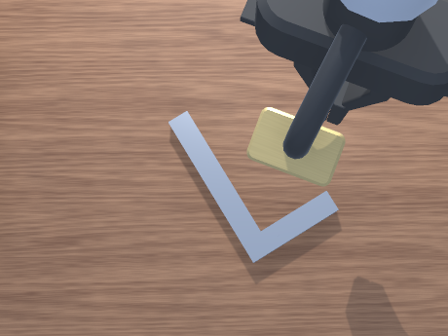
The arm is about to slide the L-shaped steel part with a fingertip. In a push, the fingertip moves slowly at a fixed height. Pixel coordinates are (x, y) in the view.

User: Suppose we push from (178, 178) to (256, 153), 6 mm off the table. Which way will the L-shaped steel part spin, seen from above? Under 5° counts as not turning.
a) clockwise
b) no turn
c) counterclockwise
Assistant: a

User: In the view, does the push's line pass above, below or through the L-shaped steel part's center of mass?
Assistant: Above it

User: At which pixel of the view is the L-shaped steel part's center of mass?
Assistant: (245, 197)

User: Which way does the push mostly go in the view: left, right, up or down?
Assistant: right
